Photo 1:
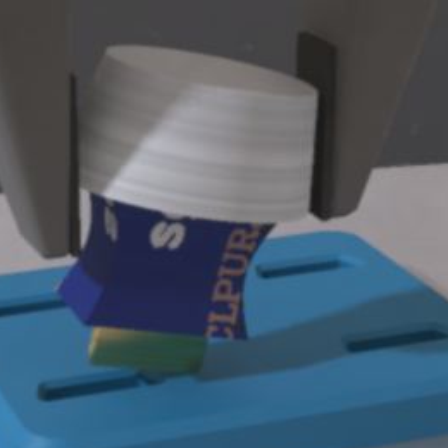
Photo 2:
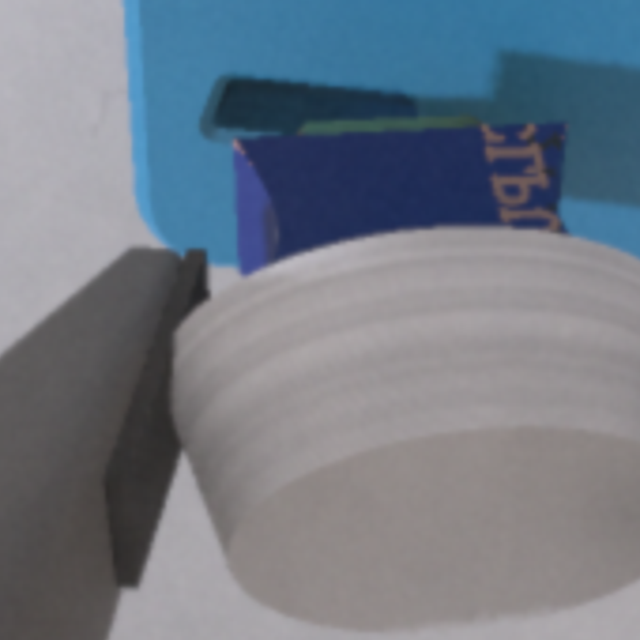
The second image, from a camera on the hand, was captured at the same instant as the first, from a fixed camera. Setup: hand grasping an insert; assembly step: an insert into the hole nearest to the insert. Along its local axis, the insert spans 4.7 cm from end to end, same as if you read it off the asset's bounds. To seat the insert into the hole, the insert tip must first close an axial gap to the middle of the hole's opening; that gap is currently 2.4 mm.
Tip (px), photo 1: (139, 363)
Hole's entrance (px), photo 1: (98, 382)
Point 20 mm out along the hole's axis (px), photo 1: (95, 262)
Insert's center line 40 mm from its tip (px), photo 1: (202, 116)
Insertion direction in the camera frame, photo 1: [0.02, 0.88, 0.48]
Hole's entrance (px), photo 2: (318, 117)
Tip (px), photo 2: (390, 142)
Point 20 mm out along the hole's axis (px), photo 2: (280, 247)
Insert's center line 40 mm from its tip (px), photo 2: (458, 464)
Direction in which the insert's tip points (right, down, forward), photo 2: [-0.22, -0.63, 0.74]
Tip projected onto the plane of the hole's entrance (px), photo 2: (393, 127)
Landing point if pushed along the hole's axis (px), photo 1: (139, 377)

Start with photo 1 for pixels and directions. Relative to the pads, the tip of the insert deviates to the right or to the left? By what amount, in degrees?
Left, 14°

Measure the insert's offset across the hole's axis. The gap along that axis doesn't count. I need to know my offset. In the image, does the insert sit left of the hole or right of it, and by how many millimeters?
Right of it, 6.5 mm

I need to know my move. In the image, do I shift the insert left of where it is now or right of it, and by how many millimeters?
Left of it, 6.5 mm

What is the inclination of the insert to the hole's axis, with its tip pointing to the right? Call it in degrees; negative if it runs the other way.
-14

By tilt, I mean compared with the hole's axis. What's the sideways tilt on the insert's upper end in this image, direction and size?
Right, 14°

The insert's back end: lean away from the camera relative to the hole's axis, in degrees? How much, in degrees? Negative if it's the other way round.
2

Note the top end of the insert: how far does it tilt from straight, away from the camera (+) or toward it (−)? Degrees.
2°

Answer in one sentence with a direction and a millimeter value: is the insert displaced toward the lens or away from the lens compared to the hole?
It is displaced 1.9 mm away from the lens.

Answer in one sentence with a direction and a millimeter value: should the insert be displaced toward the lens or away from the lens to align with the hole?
It should be displaced 1.9 mm toward the lens.

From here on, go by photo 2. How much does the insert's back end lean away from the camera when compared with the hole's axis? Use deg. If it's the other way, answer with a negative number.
0
